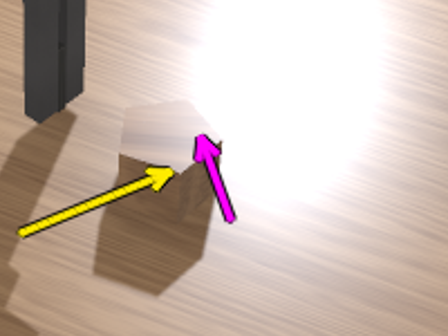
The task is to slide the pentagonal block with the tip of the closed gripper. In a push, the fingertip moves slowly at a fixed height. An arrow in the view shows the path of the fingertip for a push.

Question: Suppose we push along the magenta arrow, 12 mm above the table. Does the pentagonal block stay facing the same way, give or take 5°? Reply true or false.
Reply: false
